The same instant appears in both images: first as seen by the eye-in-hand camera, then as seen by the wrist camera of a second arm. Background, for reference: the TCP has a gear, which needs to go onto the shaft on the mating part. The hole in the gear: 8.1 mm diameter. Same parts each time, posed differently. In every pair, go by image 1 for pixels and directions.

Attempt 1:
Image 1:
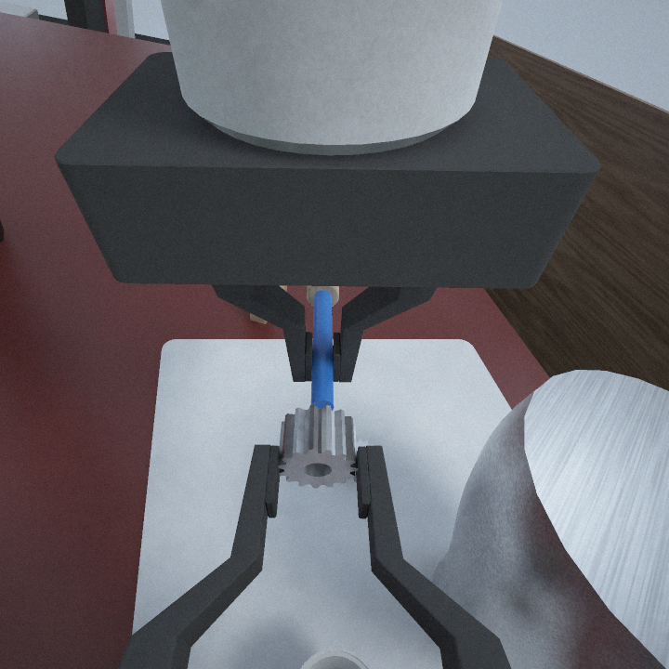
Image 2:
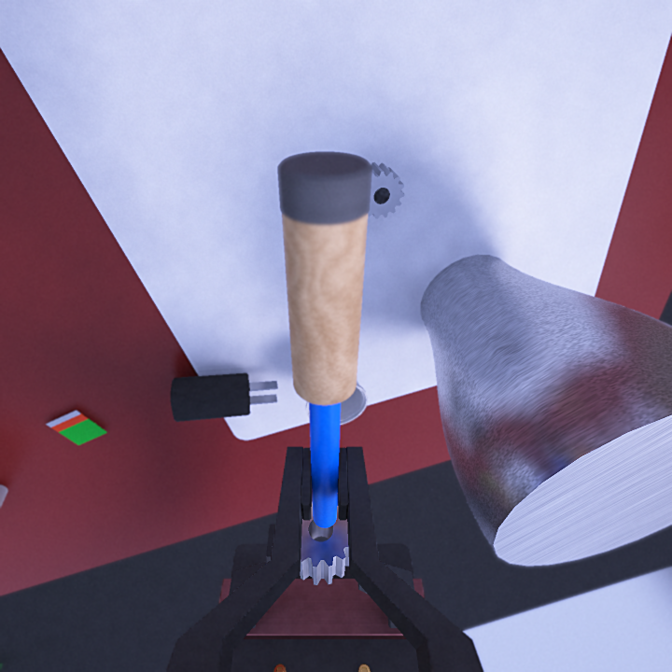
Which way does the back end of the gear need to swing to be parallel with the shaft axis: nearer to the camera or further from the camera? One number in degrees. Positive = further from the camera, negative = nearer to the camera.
-1

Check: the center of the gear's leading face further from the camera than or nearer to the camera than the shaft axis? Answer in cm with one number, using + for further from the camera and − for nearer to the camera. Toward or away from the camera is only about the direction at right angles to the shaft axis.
-0.03

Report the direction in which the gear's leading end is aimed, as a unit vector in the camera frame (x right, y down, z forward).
[0.00, -0.69, 0.72]

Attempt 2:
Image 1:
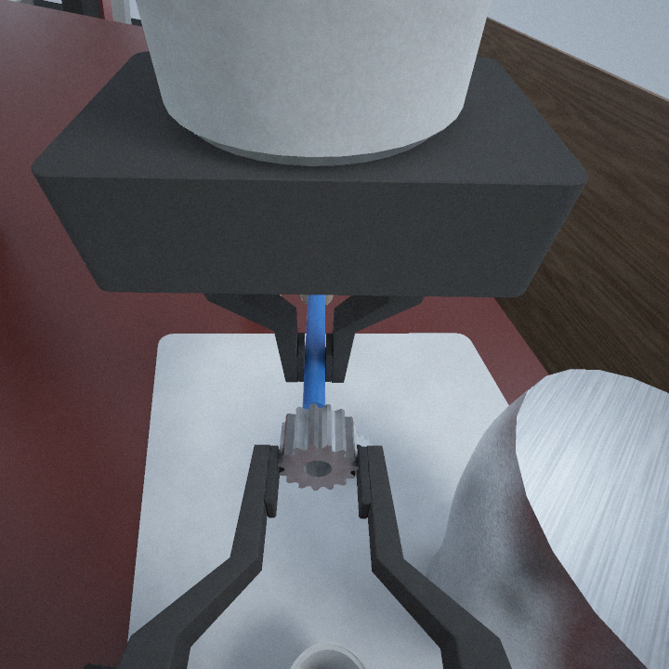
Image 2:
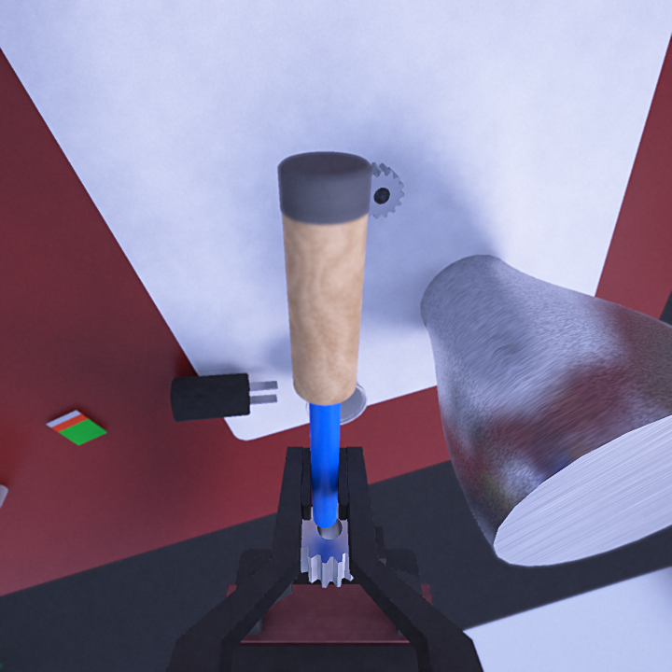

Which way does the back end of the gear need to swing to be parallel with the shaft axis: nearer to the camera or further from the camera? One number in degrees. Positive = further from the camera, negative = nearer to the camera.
6

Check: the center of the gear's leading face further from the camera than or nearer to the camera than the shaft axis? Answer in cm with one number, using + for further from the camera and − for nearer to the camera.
-0.01

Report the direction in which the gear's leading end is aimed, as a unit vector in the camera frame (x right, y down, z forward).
[0.01, -0.62, 0.79]

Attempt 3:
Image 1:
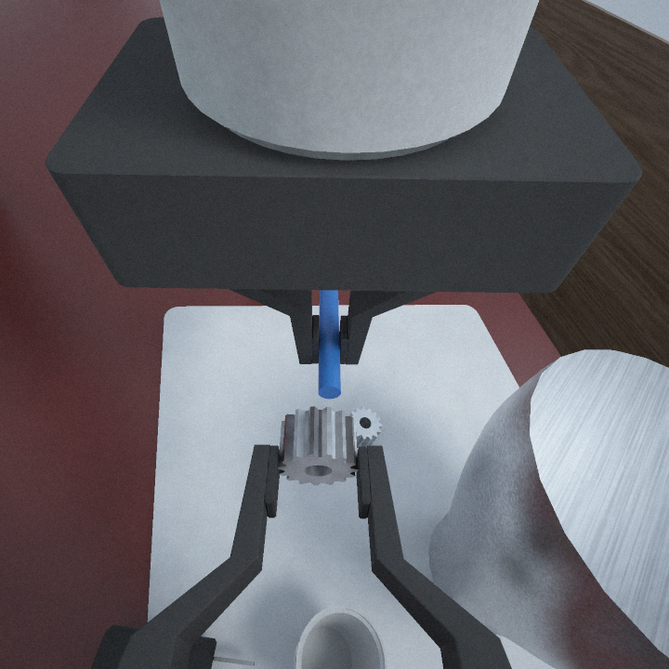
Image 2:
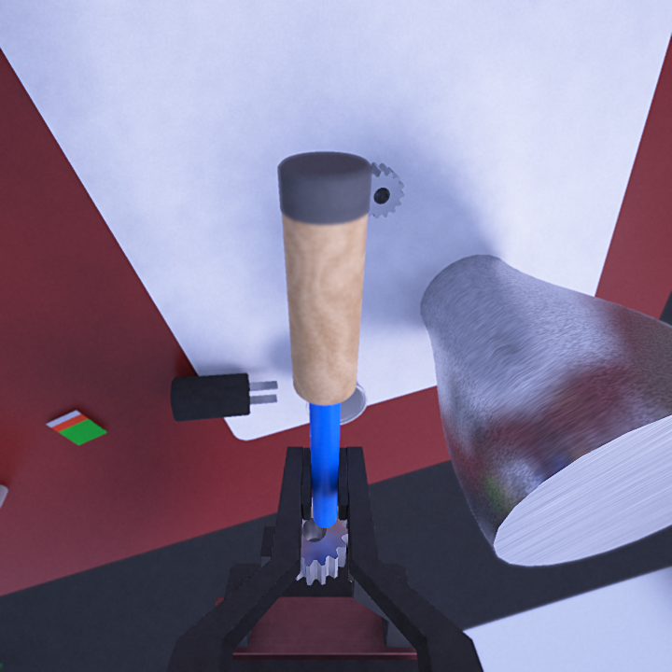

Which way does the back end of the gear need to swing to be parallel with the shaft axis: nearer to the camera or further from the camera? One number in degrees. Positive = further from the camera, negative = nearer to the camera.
0

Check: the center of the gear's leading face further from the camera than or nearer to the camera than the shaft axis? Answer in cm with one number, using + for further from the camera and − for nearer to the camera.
0.11

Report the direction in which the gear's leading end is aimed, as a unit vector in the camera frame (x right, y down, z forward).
[0.00, -0.75, 0.66]

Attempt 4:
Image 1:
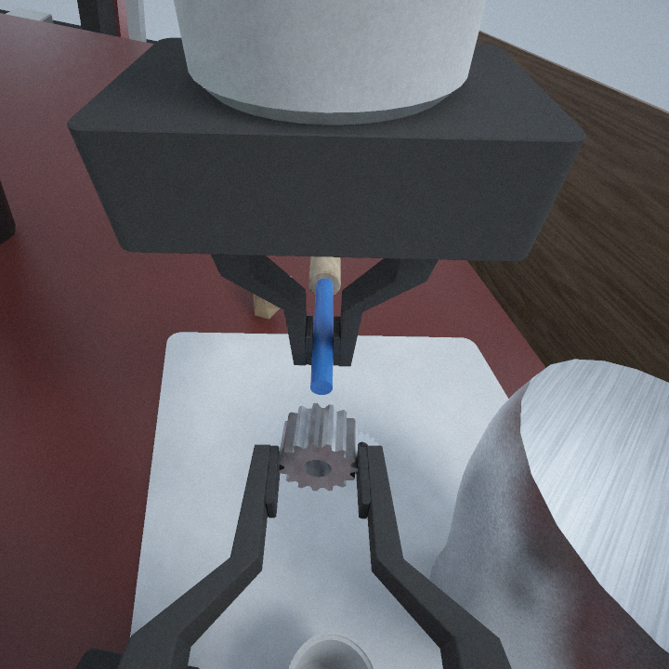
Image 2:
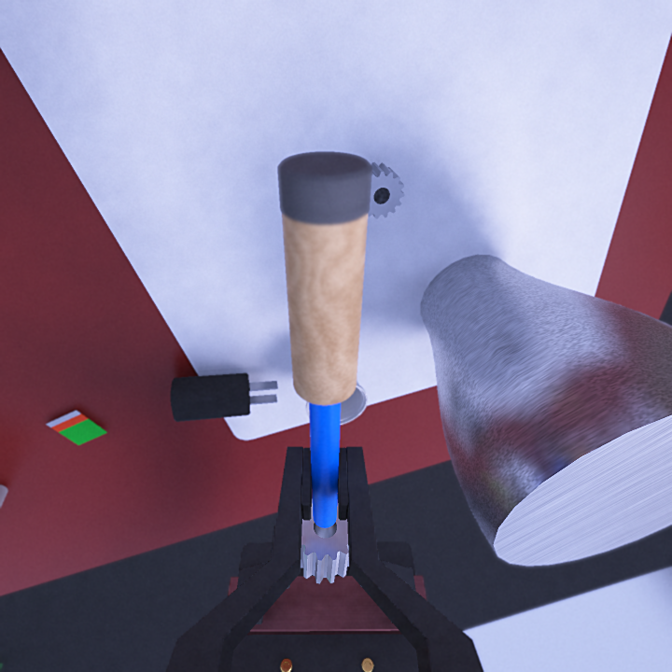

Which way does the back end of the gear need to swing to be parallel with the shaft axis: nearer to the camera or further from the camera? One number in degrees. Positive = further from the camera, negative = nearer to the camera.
5

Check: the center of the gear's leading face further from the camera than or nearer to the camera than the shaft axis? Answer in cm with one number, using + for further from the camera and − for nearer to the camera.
0.34

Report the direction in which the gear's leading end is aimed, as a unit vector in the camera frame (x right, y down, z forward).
[0.06, -0.59, 0.80]

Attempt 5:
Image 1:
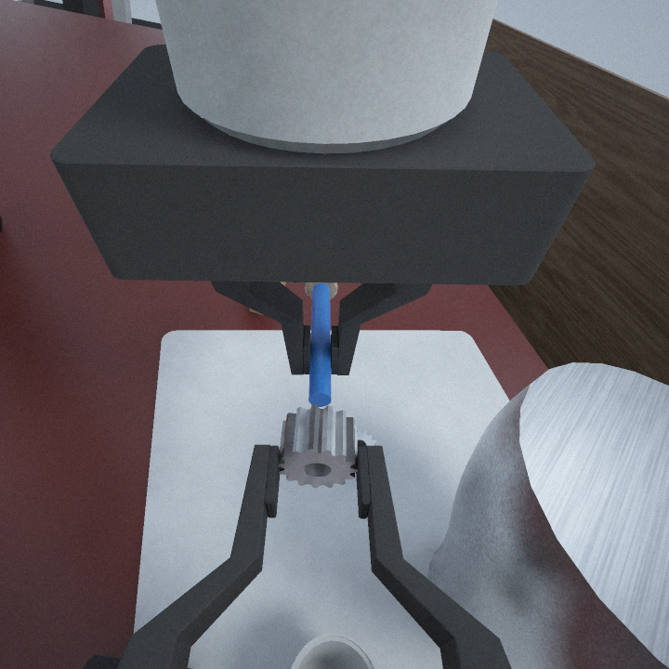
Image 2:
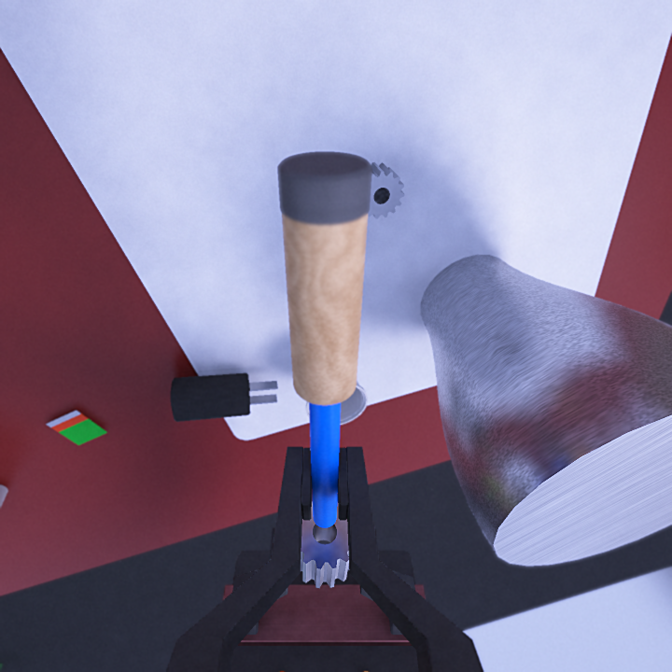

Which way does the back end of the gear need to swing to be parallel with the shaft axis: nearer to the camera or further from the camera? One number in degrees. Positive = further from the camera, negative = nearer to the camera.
0

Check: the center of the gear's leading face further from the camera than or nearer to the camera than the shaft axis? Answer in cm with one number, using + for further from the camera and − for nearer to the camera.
0.00

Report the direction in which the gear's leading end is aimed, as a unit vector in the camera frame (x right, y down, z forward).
[0.04, -0.69, 0.72]

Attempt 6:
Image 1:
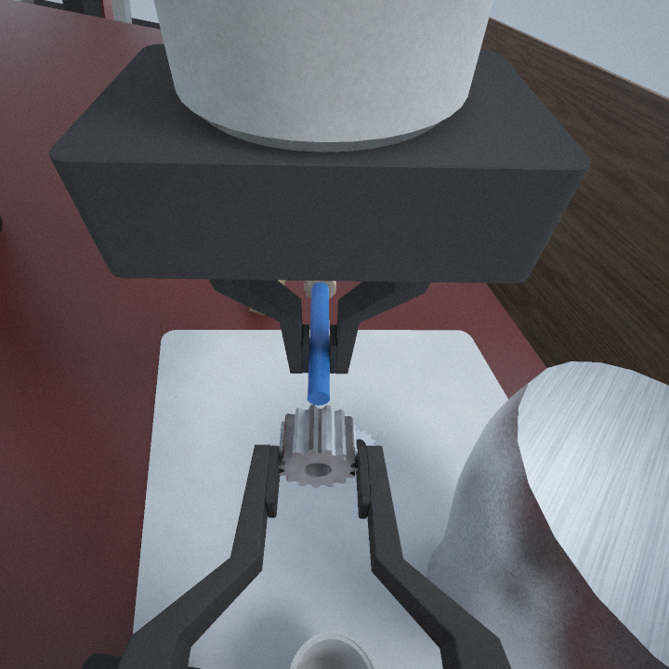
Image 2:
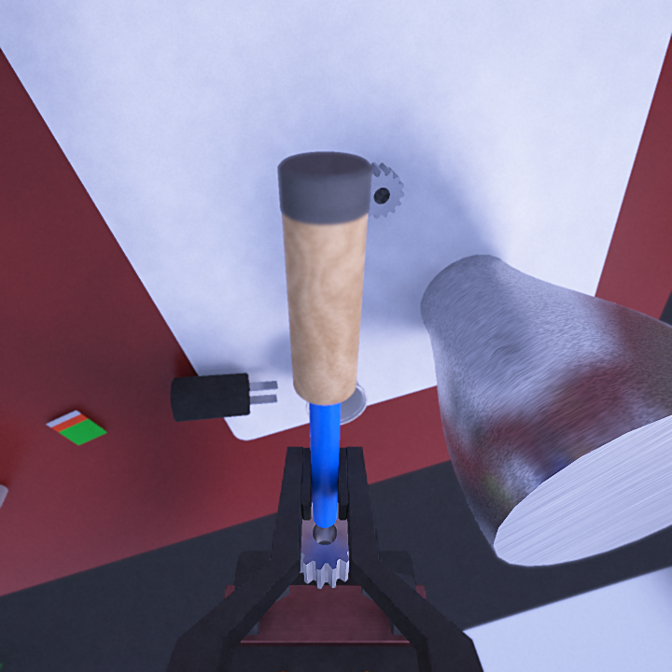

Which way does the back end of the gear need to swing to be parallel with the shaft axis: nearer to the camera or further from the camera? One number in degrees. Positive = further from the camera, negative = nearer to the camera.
0

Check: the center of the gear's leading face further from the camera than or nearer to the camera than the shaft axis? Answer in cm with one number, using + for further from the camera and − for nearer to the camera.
0.00

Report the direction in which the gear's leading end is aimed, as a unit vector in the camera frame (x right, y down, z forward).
[0.00, -0.69, 0.72]
